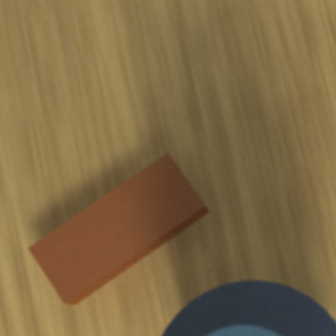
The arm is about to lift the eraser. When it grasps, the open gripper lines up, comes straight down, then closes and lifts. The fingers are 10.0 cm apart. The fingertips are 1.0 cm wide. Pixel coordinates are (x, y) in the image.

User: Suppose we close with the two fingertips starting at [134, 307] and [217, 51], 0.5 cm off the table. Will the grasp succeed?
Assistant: No.
